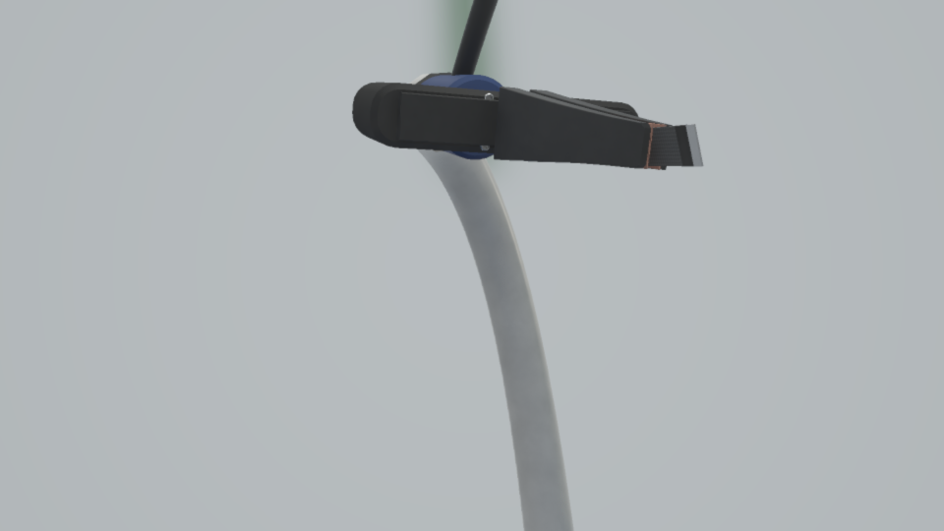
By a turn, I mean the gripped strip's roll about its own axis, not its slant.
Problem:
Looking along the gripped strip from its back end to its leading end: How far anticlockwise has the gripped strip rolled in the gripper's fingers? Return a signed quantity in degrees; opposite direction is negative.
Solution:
-19.2
